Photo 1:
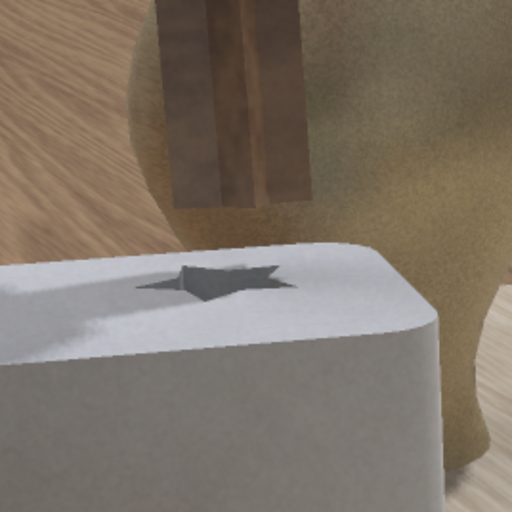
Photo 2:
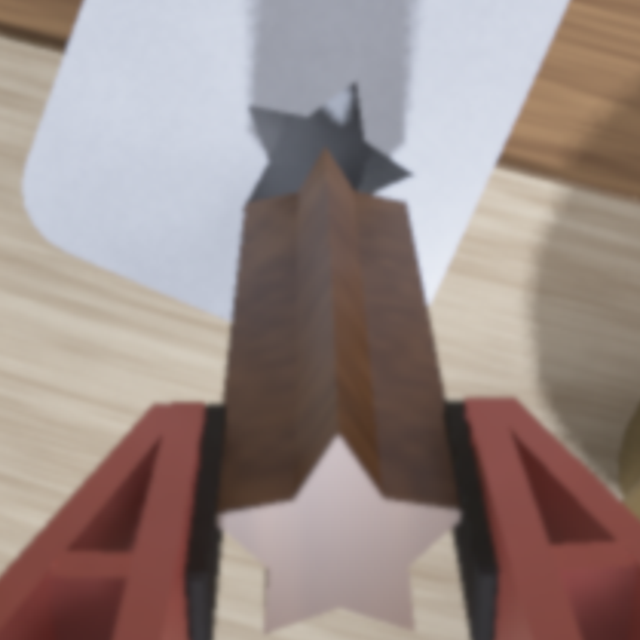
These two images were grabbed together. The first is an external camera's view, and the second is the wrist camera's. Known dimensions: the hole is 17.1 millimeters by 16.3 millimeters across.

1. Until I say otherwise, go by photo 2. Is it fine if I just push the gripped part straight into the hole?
No. Tilt the gripped part's back end 6.3° to the left, pivoting on its leading end. Roll it 22.7° clockwise, as seen from its back end. Shift the gripped part 2.1 mm to the left and 3.1 mm toward the viewer. Then guide it straight in.
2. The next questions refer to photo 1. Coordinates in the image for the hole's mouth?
(220, 281)
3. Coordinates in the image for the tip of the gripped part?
(238, 203)
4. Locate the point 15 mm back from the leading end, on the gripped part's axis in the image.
(226, 52)
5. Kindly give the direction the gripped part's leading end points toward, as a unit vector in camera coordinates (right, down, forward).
[0.03, 0.95, 0.31]
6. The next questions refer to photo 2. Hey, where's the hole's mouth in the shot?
(320, 166)
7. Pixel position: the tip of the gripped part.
(326, 227)
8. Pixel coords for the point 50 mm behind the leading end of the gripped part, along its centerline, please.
(338, 545)
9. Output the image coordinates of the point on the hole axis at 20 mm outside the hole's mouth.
(298, 234)
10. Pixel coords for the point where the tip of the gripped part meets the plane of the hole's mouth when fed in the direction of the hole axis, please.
(332, 202)
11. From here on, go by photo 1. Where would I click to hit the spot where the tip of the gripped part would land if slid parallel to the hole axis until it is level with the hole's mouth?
(243, 273)
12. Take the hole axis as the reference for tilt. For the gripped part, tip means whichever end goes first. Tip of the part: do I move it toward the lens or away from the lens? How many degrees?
Away from the lens, 6.4°
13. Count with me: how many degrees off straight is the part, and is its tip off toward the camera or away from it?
6.4 degrees, toward the camera.
